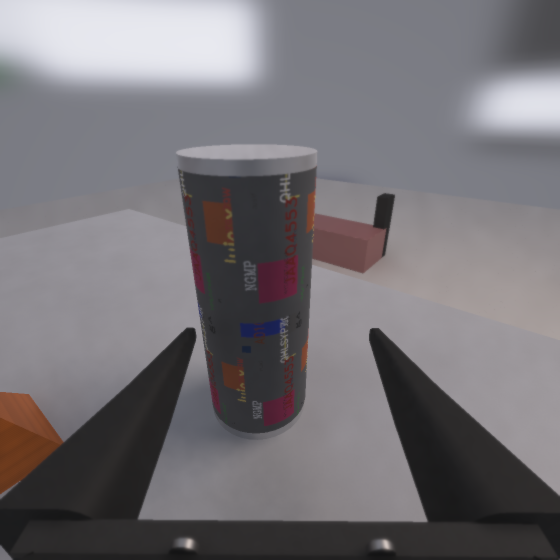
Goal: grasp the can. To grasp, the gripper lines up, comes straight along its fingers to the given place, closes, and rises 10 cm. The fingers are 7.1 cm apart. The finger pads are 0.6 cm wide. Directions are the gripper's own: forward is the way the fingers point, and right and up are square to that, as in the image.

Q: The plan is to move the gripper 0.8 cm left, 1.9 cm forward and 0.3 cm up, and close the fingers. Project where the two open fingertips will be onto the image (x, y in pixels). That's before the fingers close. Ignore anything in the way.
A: (188, 301) and (343, 301)

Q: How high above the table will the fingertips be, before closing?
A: 7.0 cm

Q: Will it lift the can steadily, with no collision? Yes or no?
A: Yes

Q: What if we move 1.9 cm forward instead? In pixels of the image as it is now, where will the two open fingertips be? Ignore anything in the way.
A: (206, 307) and (359, 307)

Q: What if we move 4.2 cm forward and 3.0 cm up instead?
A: (209, 230) and (356, 230)

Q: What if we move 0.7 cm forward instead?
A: (200, 322) and (365, 322)

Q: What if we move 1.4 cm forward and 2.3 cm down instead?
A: (209, 352) and (355, 353)

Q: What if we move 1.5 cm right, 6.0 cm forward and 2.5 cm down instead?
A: (249, 306) and (365, 306)

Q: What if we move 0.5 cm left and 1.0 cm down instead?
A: (186, 352) and (353, 352)
